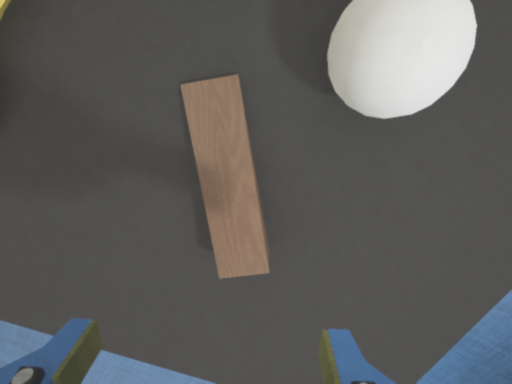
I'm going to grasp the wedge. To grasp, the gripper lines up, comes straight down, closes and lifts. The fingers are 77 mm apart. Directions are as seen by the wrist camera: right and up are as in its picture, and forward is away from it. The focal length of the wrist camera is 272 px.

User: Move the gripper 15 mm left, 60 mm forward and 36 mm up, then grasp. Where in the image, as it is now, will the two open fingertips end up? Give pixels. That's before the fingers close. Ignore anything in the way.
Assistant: [134, 216] and [269, 220]

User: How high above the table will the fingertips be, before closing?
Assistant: 14 mm

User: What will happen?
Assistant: It's held firmly, and lifts cleanly.
